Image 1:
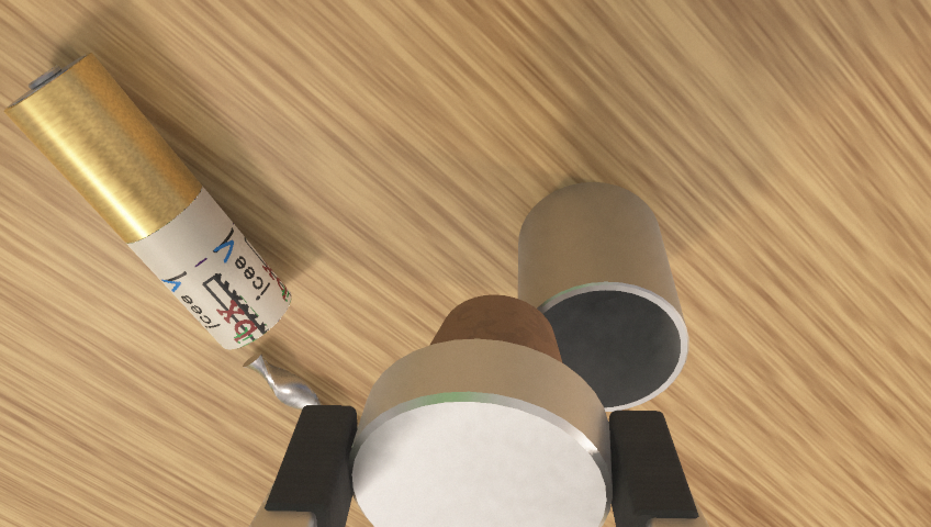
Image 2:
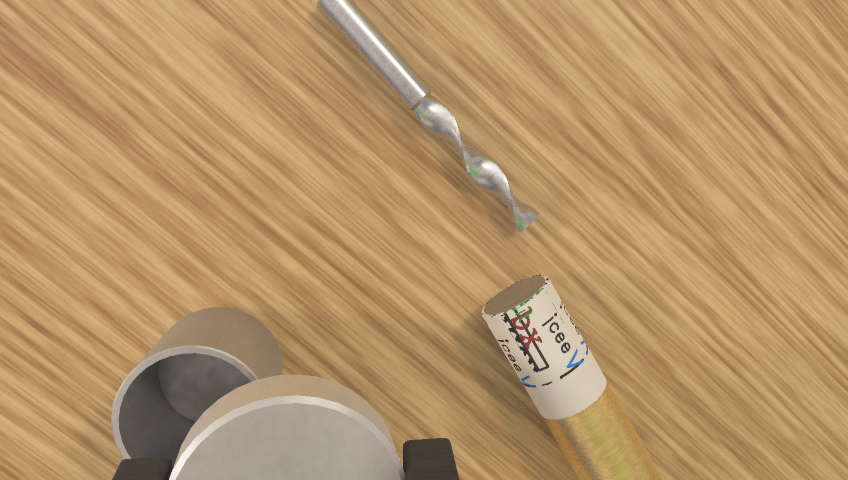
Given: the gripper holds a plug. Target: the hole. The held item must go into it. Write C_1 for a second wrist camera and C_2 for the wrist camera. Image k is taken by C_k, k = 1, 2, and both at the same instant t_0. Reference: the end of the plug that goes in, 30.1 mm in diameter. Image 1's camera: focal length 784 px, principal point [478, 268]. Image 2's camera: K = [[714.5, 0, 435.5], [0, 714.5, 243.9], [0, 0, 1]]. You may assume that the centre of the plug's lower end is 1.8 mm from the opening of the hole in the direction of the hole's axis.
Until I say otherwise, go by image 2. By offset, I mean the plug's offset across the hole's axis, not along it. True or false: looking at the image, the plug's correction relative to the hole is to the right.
False

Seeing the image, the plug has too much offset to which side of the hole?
The right

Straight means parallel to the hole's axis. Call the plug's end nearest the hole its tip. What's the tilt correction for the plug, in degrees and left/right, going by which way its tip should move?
3° right

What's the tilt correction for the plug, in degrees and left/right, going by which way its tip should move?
3° right
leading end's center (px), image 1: [497, 341]
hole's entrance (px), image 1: [602, 352]
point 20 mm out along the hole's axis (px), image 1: [611, 425]
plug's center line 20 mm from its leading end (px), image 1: [488, 413]
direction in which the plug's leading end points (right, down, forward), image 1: [0.10, -0.56, 0.82]
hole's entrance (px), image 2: [192, 420]
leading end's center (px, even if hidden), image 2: [289, 431]
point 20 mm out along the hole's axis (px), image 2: [172, 458]
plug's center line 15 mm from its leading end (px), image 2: [289, 459]
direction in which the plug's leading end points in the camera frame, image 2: [-0.20, -0.13, 0.97]
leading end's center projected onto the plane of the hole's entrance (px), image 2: [289, 428]
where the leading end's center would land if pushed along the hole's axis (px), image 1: [497, 335]
